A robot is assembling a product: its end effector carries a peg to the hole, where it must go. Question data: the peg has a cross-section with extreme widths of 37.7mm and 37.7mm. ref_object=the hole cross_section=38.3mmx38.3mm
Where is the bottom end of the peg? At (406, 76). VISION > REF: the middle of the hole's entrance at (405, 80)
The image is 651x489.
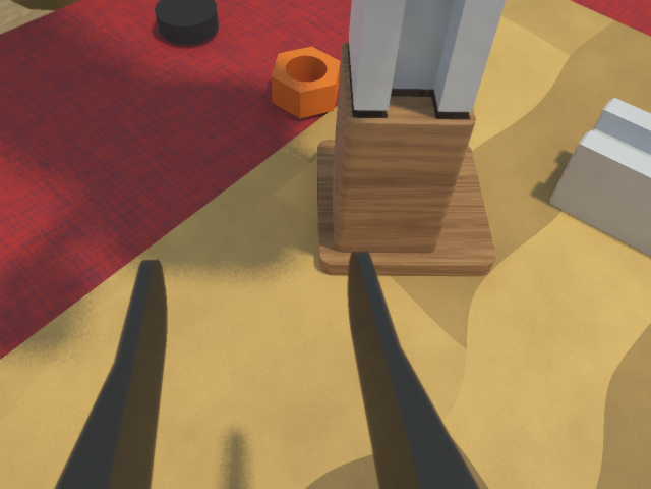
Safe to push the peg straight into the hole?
Yes. It's lined up and straight, so guide it straight in.
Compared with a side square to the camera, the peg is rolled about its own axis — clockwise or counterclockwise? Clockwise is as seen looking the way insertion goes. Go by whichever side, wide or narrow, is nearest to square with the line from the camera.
counterclockwise
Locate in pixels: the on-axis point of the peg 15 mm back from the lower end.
(413, 37)
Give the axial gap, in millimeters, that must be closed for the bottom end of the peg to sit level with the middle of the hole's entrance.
1.8 mm
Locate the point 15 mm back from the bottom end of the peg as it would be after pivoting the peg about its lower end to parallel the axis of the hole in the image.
(413, 37)
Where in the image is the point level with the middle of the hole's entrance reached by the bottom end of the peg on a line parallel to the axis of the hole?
(405, 80)
